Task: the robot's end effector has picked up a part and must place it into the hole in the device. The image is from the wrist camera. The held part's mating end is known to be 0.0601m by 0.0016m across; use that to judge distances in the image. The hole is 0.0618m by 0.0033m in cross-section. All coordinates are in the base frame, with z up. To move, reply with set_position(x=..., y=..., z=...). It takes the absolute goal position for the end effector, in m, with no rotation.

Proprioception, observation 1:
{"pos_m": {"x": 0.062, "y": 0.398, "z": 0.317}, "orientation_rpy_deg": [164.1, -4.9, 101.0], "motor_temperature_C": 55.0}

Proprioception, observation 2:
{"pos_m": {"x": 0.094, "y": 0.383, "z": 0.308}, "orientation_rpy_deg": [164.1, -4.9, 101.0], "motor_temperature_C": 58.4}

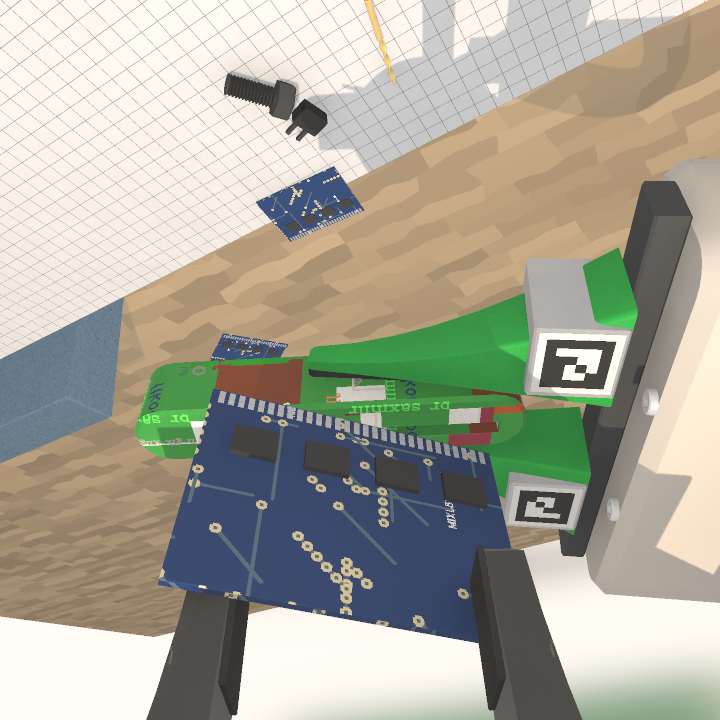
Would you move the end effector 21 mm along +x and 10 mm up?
set_position(x=0.115, y=0.383, z=0.318)
